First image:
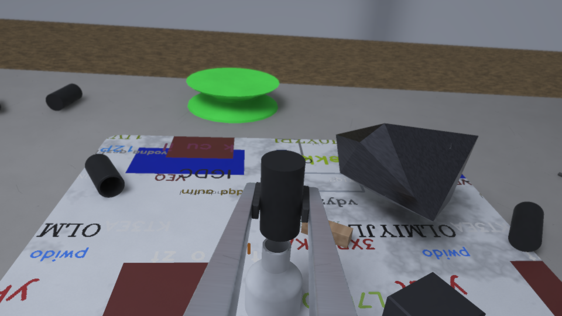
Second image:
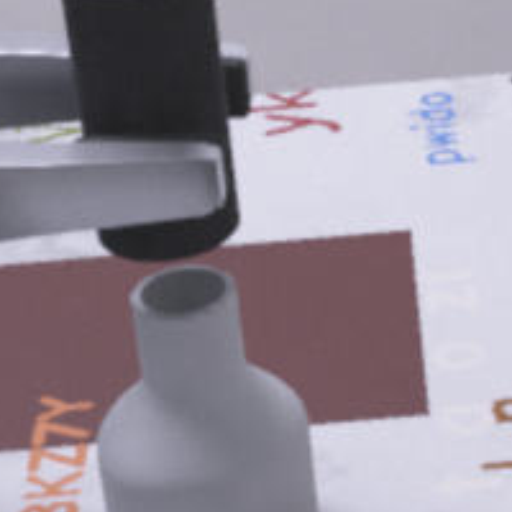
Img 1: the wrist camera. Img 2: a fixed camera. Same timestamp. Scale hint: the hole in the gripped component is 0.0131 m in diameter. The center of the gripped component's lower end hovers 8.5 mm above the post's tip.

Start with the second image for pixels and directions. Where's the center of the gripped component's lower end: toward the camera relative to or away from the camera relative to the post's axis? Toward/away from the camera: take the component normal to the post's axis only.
toward
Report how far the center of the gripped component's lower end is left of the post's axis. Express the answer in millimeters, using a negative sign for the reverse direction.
0.6
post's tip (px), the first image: (276, 244)
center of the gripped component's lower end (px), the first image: (279, 229)
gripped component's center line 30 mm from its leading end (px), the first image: (283, 163)
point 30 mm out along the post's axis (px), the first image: (281, 182)
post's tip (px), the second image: (183, 290)
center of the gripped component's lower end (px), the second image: (169, 228)
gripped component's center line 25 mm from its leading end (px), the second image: (141, 21)
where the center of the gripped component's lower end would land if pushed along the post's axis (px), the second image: (178, 294)
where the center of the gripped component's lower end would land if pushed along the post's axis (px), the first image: (278, 245)
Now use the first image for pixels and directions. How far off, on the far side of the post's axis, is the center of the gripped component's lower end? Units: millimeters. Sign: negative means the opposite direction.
-0.4
